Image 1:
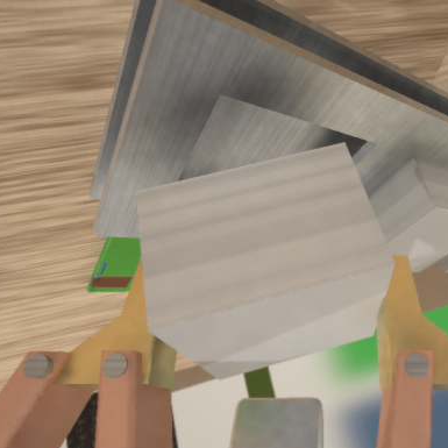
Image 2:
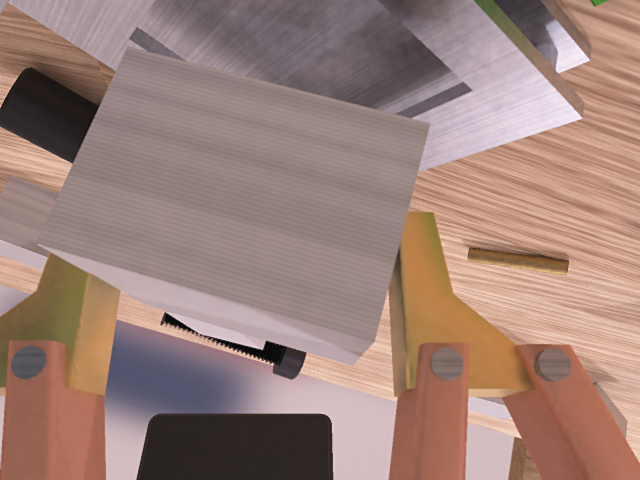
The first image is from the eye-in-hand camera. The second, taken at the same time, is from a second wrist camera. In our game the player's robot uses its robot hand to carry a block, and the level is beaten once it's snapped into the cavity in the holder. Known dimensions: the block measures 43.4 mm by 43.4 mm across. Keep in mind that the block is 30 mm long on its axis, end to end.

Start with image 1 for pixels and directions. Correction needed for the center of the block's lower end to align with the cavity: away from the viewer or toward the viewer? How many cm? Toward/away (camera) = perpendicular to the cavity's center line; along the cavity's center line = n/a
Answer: away, 0.48 cm

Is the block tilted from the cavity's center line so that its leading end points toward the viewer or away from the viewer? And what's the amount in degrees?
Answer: away, 5.3°

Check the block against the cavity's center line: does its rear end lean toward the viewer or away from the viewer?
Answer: toward

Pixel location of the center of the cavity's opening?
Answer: (266, 182)

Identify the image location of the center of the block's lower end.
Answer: (261, 224)

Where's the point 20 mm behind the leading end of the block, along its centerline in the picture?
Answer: (279, 294)

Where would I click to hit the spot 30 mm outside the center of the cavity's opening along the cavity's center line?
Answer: (294, 277)

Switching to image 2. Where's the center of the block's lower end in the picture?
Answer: (285, 154)

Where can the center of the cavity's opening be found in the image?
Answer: (287, 62)

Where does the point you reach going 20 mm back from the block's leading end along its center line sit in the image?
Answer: (249, 260)

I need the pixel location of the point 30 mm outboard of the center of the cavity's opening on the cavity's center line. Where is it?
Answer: (229, 207)

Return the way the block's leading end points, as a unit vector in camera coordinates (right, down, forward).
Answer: [0.28, -0.92, 0.28]

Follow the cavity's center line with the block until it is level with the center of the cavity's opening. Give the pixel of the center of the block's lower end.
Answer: (310, 86)

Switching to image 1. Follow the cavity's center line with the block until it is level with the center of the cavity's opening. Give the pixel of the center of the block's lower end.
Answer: (248, 175)

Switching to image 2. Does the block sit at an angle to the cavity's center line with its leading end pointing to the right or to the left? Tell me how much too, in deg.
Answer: left, 1.8°

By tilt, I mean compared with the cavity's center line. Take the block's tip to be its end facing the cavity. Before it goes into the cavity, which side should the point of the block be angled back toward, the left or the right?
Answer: It should be angled back toward the right.

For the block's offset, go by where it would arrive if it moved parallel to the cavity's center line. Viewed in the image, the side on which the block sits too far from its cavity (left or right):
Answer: Right
